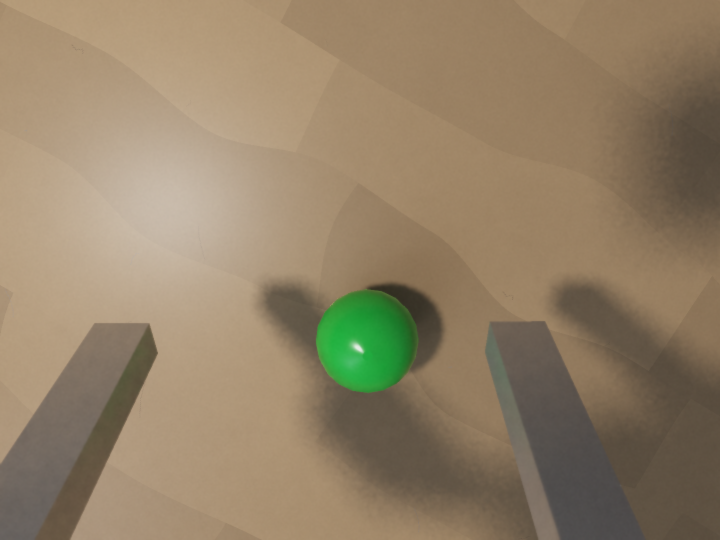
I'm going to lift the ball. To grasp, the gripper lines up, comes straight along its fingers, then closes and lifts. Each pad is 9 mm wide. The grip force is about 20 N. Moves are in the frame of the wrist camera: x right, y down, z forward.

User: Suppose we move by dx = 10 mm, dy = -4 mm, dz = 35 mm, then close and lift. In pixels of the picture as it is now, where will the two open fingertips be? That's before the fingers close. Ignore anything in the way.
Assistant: [234, 310] and [493, 309]

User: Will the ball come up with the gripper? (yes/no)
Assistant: no

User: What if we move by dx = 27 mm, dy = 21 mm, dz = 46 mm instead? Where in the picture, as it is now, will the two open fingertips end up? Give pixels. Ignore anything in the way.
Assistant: [294, 386] and [536, 385]

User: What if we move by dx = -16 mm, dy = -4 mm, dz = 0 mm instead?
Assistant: [85, 318] and [417, 316]

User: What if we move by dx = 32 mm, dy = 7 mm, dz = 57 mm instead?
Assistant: [312, 337] and [540, 336]

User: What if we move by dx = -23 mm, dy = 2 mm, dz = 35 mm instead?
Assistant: [123, 328] and [382, 326]

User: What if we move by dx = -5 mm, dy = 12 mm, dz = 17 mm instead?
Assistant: [160, 376] and [451, 375]

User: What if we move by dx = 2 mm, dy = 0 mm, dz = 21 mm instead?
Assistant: [189, 327] and [474, 326]

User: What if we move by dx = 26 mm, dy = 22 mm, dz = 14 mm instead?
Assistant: [274, 417] and [573, 416]

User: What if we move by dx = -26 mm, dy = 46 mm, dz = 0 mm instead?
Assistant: [40, 537] and [372, 537]
